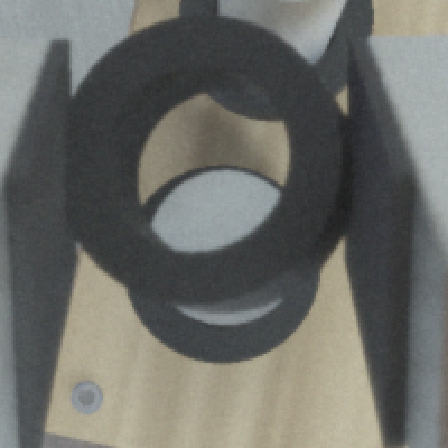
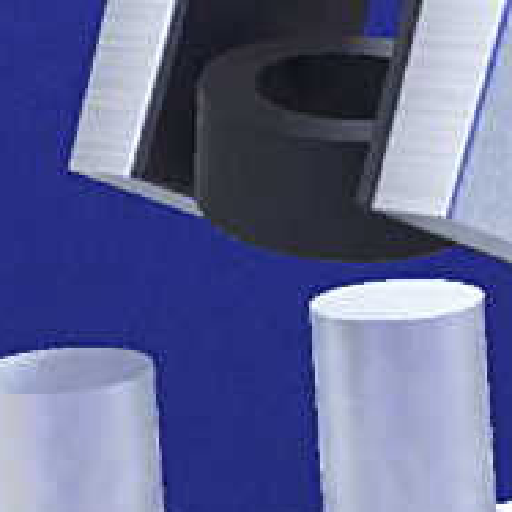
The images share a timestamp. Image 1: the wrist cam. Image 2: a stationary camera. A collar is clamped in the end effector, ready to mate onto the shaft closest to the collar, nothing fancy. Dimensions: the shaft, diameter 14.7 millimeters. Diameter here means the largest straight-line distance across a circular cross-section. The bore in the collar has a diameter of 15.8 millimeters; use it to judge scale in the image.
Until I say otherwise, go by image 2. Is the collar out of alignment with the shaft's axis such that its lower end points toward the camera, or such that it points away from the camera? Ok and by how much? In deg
away, 12 degrees

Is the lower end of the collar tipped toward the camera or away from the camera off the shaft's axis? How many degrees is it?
away, 12 degrees

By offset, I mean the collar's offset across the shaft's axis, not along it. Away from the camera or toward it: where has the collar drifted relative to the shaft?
Toward it

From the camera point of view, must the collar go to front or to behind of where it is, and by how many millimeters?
To behind, 4.4 mm

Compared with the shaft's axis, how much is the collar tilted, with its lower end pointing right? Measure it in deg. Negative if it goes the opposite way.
-6

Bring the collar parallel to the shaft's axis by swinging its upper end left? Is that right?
yes

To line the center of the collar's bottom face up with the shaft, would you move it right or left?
right

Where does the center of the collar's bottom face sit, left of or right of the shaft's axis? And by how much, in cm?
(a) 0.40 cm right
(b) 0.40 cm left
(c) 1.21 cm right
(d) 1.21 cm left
b
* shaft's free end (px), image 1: [225, 247]
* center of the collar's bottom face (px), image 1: [222, 176]
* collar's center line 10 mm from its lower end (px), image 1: [197, 158]
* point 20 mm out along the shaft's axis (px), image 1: [227, 236]
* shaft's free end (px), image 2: [396, 299]
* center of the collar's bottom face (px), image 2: [342, 203]
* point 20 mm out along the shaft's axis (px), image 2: [381, 66]
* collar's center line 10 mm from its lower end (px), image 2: [348, 90]
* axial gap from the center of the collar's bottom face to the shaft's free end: 0.94 cm
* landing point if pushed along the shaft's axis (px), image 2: [349, 314]
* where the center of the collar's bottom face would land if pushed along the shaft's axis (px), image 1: [222, 185]
